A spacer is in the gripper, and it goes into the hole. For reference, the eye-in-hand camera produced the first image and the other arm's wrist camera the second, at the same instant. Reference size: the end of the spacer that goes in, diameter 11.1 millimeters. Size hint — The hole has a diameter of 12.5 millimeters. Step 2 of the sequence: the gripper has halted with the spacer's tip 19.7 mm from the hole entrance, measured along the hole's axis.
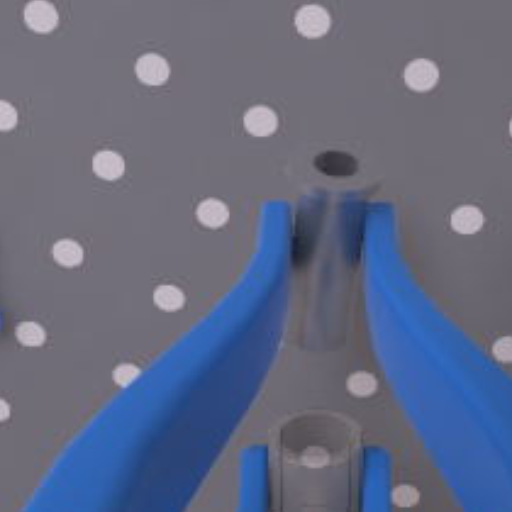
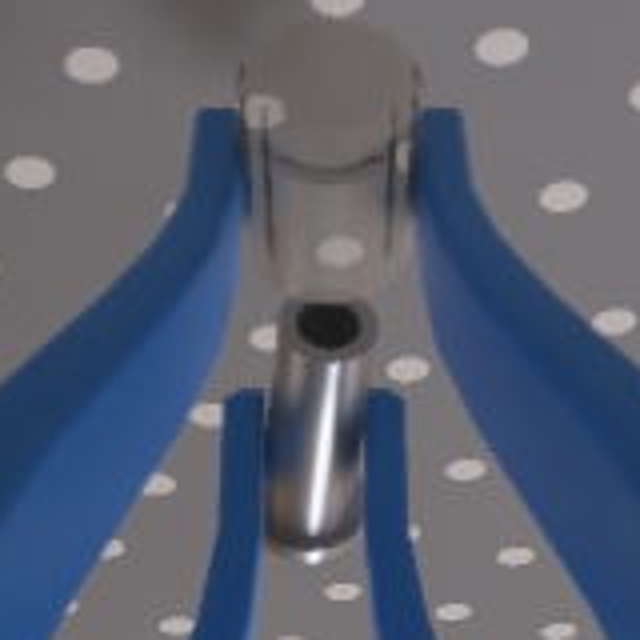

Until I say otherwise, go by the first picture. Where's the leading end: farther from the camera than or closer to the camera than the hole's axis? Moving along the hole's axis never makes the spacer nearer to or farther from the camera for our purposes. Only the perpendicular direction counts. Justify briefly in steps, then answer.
The first picture: leading end at (317, 330), hole at (315, 434)
The second picture: leading end at (328, 324), hole at (329, 236)
Let g be the gap along the axis, d the offset away from the first picture's camera, and s the offset to the right in the first picture
s ≈ 0.1 mm
In the first picture it looks 17.1 mm out along the axis: 0.81 g + 0.59 d = 17.1
In the second picture it looks 9.5 mm out along the axis: 0.57 g - 0.82 d - 0.01 s = 9.5
Solving: g = 19.6 mm, d = 2.1 mm
So: farther

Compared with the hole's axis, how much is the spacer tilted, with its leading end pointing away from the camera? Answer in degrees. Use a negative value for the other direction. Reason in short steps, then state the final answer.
If it were straight, the spacer would be seen about 59° from end-on
It's seen about 49° from end-on
Its back end leans 59 - 49 = 10° closer to the camera, so its leading end points farther from the camera
So: 10
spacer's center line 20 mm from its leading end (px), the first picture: (328, 234)
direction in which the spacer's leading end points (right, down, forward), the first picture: [-0.09, 0.83, 0.55]
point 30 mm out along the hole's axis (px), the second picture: (329, 387)
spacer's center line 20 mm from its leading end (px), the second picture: (313, 439)
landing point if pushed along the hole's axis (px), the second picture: (328, 220)
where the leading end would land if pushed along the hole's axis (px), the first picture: (316, 428)

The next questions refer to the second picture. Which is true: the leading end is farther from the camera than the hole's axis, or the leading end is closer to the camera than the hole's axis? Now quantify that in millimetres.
1.9 mm farther

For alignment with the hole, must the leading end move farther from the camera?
no

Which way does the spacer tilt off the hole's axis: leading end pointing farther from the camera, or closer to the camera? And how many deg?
10° farther

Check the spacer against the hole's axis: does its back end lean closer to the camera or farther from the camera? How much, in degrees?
10° closer

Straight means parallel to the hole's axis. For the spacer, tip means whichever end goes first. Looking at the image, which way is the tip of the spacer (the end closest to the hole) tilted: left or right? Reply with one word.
right
